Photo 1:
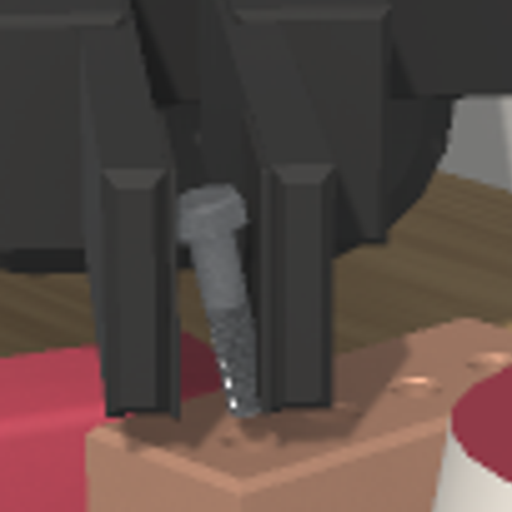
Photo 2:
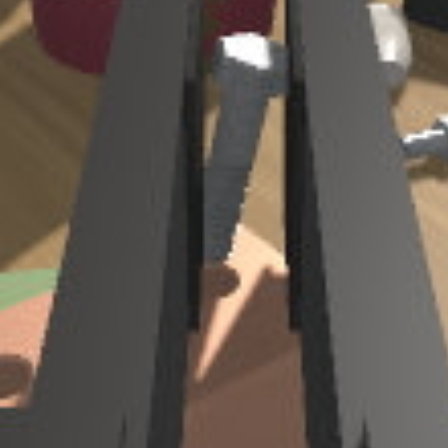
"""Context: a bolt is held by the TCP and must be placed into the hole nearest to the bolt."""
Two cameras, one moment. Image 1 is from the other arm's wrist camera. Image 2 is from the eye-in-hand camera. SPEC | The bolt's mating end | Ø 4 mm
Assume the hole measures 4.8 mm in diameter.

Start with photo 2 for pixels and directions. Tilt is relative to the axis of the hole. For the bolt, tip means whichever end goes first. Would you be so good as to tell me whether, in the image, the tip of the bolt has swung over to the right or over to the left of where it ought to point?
It has swung 12° over to the left.
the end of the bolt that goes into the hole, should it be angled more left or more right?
right
